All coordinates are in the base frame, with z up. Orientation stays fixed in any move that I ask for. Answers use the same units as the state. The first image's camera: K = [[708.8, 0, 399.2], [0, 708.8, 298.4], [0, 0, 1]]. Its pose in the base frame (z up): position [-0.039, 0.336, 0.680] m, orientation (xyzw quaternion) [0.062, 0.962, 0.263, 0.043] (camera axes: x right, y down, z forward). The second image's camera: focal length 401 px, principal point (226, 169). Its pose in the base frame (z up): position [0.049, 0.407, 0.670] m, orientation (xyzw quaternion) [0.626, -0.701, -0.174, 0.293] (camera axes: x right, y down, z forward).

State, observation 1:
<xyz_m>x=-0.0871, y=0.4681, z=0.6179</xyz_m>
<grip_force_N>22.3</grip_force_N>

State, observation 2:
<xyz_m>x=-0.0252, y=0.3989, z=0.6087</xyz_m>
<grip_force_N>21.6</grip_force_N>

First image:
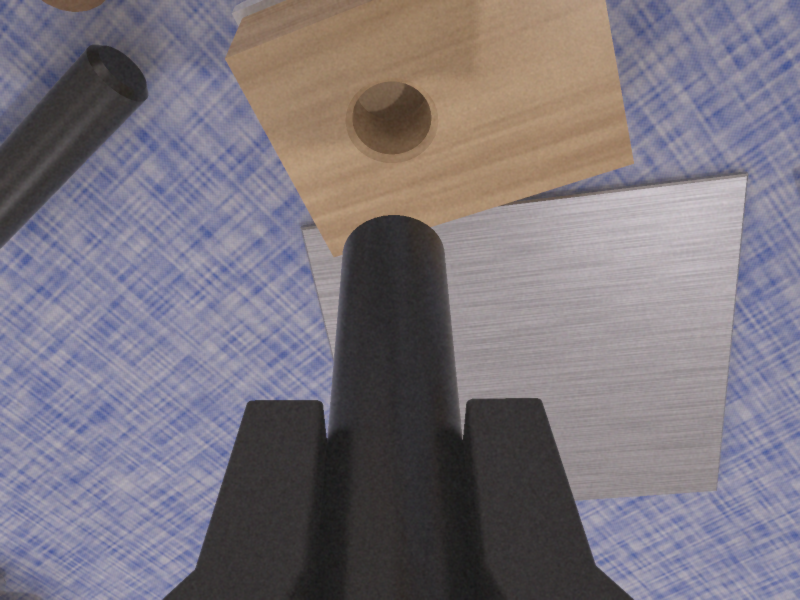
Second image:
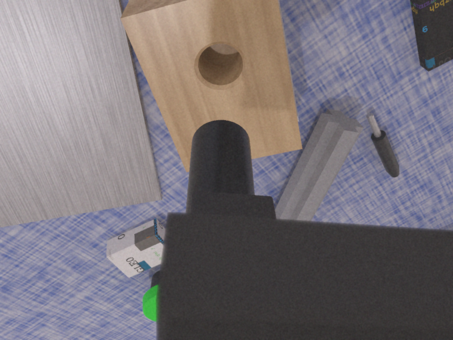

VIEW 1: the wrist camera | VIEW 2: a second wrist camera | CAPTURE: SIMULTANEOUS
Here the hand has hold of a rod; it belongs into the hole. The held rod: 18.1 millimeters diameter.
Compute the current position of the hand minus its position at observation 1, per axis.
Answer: x=0.0619, y=-0.0692, z=-0.0092

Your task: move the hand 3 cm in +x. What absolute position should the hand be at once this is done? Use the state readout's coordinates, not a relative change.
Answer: x=0.0048, y=0.3989, z=0.6087

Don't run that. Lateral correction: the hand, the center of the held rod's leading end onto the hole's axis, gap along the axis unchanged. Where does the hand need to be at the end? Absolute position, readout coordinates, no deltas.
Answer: x=-0.0252, y=0.3989, z=0.6087
